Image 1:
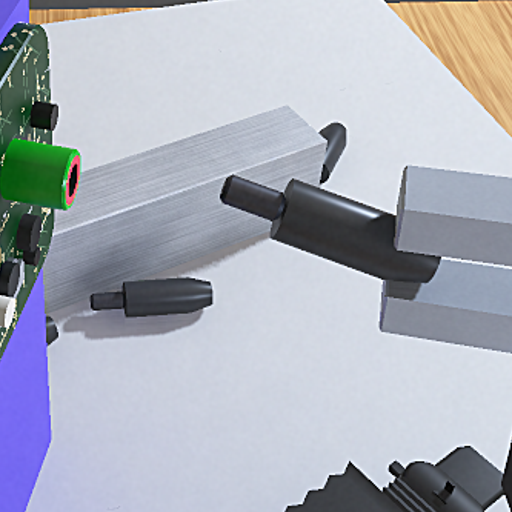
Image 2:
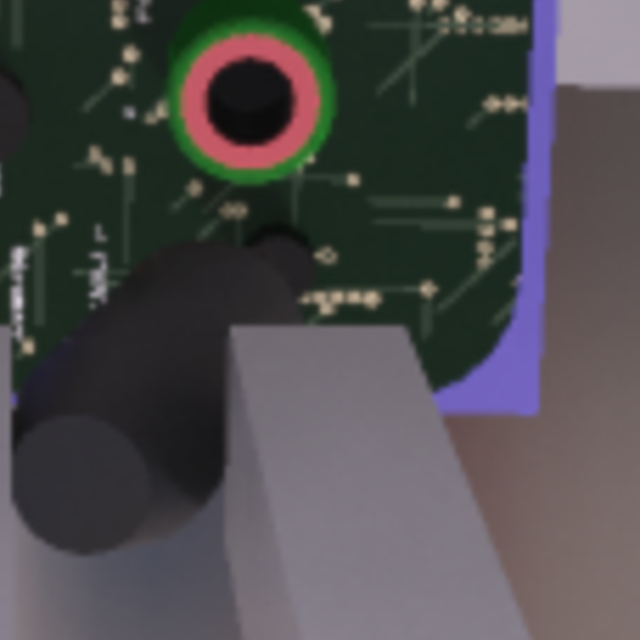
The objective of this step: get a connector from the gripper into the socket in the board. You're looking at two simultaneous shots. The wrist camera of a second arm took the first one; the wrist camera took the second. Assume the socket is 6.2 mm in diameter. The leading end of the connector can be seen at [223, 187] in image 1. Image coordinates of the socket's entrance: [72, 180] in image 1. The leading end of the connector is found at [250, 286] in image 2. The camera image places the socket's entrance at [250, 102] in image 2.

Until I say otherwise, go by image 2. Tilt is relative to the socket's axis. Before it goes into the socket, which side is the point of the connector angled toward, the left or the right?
It's angled toward the right.

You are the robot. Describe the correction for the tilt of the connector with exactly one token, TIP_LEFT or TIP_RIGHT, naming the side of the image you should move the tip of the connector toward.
TIP_LEFT

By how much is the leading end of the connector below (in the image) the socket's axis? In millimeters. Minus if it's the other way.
5.5

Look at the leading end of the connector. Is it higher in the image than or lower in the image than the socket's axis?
Lower
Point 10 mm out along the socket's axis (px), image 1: [126, 190]
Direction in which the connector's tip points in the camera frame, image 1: [-0.94, -0.34, 0.08]
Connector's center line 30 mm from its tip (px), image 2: [124, 432]
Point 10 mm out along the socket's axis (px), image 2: [252, 135]
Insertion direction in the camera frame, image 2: [0.06, -0.32, 0.94]
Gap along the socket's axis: 26.5 mm
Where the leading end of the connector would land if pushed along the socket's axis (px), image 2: [245, 182]
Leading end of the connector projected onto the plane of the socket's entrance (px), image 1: [81, 162]

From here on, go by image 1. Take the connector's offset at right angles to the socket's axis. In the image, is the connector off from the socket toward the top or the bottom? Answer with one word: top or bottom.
top
